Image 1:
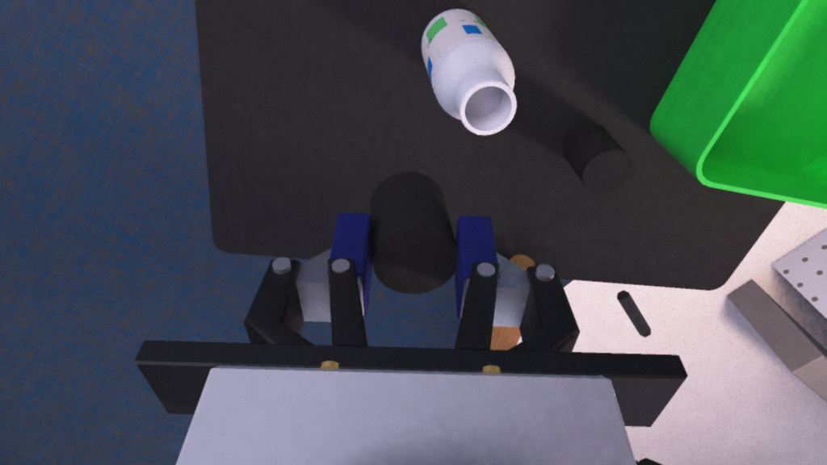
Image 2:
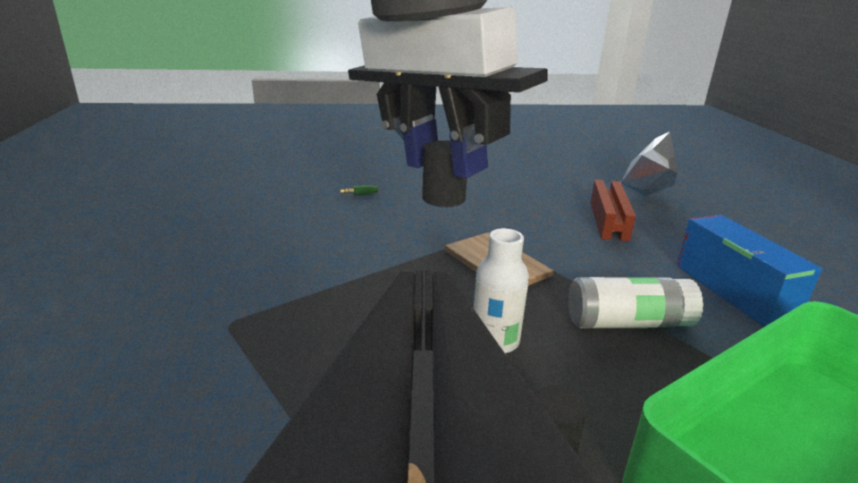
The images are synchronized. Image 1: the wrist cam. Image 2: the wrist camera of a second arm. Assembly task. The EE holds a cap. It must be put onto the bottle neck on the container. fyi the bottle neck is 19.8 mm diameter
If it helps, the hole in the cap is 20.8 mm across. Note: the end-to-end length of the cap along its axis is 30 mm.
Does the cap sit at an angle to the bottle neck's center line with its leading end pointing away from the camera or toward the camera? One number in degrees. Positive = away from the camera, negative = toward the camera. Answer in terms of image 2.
0.0
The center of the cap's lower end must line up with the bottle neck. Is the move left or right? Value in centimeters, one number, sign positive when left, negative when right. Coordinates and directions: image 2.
-3.8
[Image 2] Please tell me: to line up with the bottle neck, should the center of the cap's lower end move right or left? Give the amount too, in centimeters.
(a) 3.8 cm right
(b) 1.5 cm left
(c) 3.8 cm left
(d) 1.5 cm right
a
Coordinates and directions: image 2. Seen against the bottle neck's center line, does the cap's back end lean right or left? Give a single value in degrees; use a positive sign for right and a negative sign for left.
0.0
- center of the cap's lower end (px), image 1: (407, 203)
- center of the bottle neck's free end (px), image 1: (488, 109)
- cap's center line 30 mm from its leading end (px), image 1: (416, 262)
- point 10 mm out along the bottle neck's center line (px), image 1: (494, 121)
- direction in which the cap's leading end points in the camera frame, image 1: [-0.09, -0.60, 0.79]
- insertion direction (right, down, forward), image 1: [-0.09, -0.60, 0.79]
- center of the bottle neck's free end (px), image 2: (506, 235)
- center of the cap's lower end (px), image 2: (443, 198)
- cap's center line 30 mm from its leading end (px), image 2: (446, 147)
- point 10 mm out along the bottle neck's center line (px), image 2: (508, 220)
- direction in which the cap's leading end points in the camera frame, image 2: [-0.03, 0.89, 0.46]
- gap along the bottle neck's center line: 2.1 cm
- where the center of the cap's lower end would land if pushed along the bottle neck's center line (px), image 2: (442, 231)
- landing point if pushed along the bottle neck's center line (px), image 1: (403, 172)
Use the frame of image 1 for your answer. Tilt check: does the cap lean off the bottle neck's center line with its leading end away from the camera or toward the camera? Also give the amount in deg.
0.0°
